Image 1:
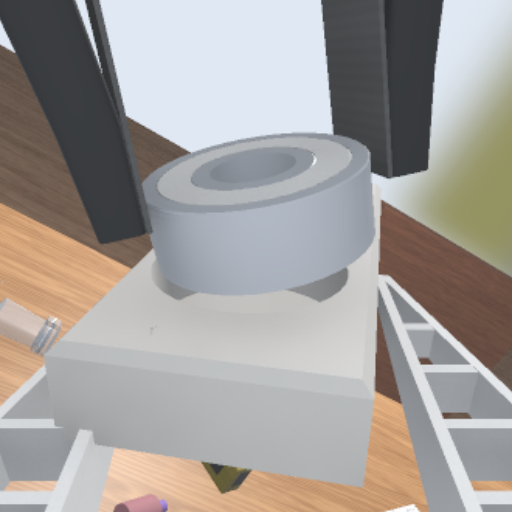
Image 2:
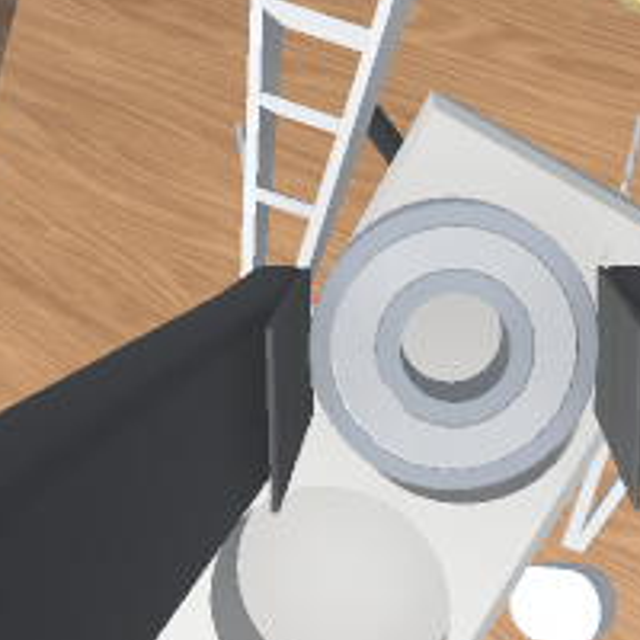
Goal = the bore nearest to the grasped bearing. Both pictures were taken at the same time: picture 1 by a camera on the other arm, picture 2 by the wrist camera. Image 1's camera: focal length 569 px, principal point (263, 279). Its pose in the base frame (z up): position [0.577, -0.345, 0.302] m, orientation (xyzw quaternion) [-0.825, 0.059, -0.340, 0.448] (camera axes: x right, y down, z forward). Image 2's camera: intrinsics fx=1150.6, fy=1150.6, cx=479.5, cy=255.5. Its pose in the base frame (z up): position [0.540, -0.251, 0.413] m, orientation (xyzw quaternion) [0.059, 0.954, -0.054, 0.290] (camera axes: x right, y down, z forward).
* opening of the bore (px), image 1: (250, 267)
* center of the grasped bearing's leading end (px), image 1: (265, 238)
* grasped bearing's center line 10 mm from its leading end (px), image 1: (256, 189)
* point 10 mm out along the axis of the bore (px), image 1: (250, 222)
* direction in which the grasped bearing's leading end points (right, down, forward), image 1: [0.16, 0.87, 0.47]
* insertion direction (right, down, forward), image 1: [-0.02, 0.91, 0.42]
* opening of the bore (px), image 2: (458, 380)
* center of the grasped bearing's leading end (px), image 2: (450, 331)
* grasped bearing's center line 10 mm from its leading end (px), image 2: (454, 343)
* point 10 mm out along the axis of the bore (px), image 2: (449, 394)
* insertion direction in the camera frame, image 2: [0.12, -0.11, 0.99]
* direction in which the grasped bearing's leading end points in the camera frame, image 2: [-0.07, -0.10, 0.99]
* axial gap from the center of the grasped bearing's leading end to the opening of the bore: 10.1 mm
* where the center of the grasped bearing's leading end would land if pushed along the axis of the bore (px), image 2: (459, 320)
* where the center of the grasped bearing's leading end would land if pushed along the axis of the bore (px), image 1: (263, 286)
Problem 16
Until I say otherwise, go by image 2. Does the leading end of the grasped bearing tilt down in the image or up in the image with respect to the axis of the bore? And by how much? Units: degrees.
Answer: 0.6 degrees down
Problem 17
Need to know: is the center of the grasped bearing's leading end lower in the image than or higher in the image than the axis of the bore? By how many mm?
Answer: 9.9 mm higher
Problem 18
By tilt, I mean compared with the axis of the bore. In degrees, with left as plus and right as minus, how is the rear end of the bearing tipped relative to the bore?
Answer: -11.0°
